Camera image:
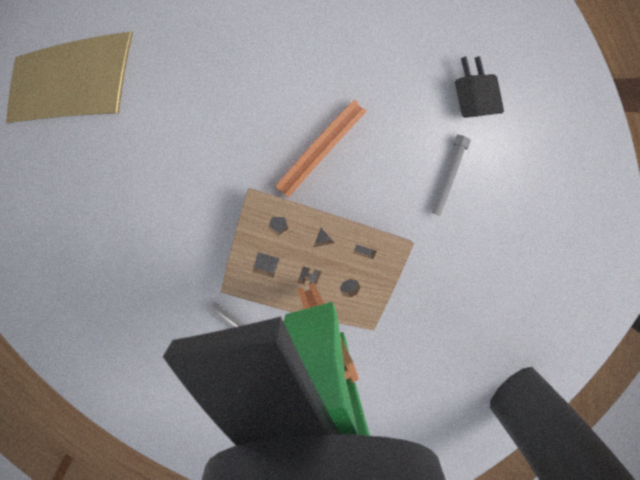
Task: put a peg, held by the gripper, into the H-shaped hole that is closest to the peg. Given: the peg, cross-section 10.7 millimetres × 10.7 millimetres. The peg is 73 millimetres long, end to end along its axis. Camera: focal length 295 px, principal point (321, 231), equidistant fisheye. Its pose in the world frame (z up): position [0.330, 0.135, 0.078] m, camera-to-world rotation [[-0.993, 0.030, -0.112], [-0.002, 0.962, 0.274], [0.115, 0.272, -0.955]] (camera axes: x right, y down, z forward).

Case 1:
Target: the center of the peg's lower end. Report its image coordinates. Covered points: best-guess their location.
(308, 292)
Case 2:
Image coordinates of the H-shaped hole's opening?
(309, 277)
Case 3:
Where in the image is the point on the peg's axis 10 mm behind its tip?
(311, 300)
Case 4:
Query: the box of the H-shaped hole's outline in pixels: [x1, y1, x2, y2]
[297, 267, 320, 287]
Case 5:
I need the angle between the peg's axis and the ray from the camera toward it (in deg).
29
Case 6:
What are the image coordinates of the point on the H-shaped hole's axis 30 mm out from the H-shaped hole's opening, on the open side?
(313, 301)
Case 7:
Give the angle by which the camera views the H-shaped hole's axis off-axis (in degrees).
25
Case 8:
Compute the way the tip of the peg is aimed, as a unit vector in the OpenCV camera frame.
[-0.22, -0.26, 0.94]
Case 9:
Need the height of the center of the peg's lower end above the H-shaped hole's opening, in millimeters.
11.8
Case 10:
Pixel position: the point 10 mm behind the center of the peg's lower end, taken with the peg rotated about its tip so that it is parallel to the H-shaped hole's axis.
(309, 301)
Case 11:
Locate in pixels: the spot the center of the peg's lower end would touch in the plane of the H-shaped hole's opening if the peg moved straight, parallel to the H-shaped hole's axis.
(306, 284)
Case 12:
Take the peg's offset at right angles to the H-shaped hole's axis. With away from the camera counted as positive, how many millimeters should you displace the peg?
-4.3 mm
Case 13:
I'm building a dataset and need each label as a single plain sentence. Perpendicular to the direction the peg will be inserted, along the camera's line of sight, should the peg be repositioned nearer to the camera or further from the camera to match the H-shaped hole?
It should be repositioned nearer to the camera.
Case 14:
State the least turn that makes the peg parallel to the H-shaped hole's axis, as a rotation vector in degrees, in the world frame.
[-1, 6, 0]
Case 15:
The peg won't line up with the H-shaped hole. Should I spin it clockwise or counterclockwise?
Spin it 37° clockwise.
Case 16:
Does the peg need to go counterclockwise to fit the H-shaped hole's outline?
No
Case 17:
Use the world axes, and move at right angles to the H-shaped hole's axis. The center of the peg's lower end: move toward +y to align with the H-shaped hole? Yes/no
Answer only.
No
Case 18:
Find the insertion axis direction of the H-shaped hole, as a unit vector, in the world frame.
[0.00, 0.00, -1.00]
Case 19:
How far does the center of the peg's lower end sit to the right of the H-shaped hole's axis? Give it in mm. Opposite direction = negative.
-2.1
